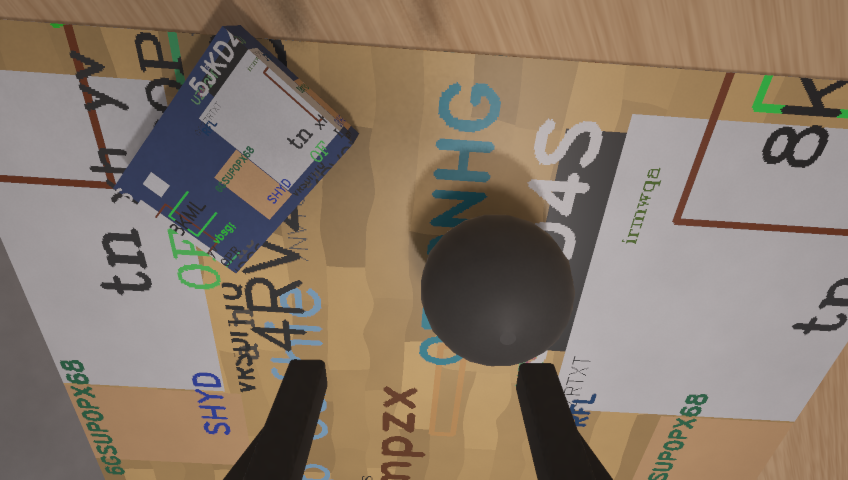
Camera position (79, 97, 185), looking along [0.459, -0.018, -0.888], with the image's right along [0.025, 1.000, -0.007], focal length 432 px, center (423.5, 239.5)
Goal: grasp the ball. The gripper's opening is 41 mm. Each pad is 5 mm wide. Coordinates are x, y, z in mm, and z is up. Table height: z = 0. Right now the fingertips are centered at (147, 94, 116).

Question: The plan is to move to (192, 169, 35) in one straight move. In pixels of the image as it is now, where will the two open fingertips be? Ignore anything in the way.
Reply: (554, 311) and (650, 313)

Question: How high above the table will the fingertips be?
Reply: 35 mm

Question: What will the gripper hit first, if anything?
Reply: The ball
